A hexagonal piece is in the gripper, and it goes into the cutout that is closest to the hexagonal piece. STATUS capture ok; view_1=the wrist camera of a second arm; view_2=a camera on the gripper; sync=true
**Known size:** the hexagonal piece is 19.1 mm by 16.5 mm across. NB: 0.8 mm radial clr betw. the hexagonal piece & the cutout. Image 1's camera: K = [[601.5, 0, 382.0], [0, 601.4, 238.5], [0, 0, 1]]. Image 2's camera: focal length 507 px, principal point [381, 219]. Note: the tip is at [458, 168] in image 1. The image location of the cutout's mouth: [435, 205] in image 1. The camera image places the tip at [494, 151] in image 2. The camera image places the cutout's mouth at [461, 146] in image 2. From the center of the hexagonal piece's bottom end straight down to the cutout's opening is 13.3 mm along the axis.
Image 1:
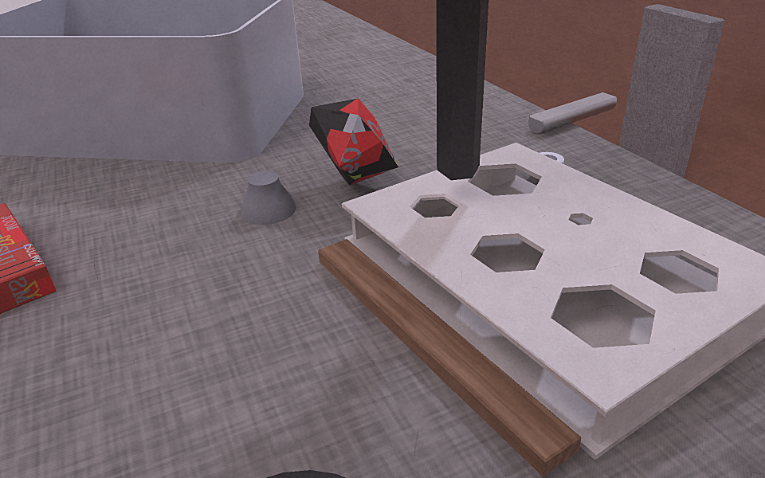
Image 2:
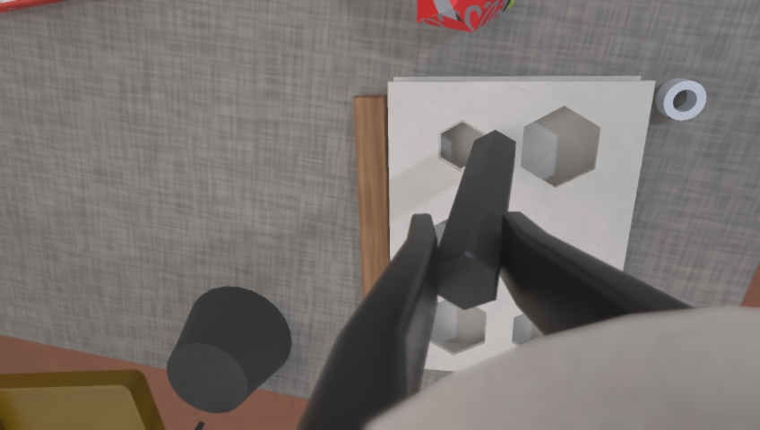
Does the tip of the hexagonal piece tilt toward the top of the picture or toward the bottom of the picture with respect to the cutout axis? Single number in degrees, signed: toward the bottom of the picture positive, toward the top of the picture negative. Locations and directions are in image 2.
-8

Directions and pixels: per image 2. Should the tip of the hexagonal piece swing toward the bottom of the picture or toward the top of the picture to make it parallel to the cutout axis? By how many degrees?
8 deg down

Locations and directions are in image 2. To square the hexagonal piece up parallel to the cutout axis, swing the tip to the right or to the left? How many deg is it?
7 deg left

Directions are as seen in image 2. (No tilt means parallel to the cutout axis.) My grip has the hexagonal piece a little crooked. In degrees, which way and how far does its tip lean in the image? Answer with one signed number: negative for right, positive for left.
-7°

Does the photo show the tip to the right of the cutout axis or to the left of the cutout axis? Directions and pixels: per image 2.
right

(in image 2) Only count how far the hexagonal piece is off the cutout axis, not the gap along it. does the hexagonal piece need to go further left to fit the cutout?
yes

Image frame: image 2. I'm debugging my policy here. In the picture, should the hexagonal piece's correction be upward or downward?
Downward
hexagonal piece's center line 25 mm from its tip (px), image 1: [459, 120]
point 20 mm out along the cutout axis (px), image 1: [435, 164]
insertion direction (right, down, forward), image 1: [0.04, 0.84, 0.54]
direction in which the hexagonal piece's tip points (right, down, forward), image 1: [0.07, 0.72, 0.69]
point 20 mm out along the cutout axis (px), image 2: [460, 157]
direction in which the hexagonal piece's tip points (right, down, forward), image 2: [0.27, -0.48, 0.83]
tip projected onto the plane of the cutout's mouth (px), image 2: [493, 144]
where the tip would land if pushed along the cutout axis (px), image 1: [457, 195]

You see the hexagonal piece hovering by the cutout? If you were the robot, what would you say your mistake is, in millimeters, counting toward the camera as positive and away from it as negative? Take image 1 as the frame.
-9.5 mm

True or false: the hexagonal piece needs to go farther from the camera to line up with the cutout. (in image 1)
False
